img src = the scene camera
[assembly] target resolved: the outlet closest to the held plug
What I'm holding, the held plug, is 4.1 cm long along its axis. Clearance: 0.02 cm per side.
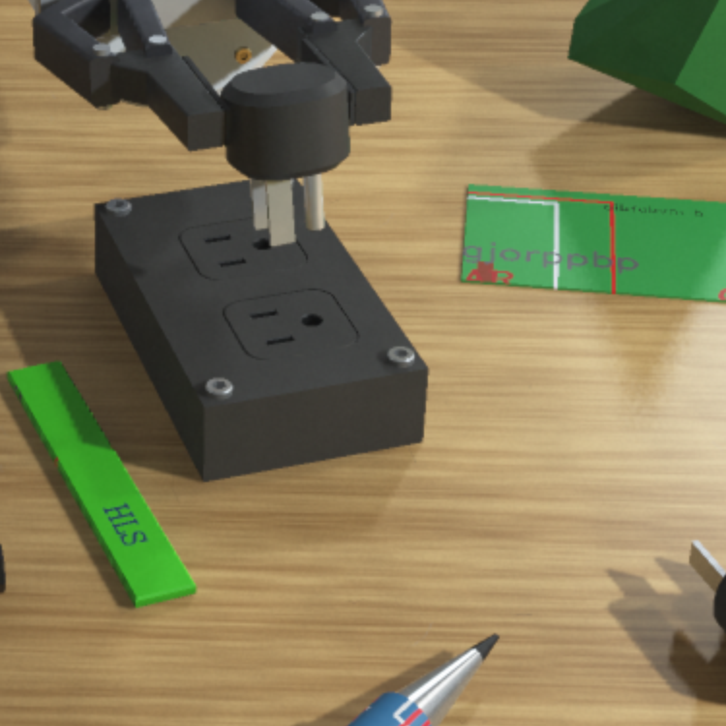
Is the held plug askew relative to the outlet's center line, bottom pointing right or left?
right

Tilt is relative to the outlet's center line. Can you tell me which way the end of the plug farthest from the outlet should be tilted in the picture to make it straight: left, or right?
Right

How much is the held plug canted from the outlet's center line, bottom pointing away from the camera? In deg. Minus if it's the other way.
-10

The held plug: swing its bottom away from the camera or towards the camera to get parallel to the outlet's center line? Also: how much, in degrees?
10° away

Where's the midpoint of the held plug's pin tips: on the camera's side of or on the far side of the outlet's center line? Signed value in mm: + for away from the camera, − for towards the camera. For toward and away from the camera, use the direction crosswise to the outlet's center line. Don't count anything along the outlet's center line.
+0.1

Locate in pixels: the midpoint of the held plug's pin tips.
(293, 232)

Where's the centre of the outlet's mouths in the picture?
(290, 323)

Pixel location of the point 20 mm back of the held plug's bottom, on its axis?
(288, 158)

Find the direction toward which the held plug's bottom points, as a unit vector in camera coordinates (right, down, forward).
[0.10, 0.91, 0.39]

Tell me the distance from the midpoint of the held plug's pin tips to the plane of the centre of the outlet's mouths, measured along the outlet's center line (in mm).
27.8

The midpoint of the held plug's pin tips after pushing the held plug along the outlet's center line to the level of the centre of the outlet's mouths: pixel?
(289, 323)

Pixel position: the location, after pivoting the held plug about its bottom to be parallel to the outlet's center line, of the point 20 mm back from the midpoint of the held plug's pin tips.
(296, 164)
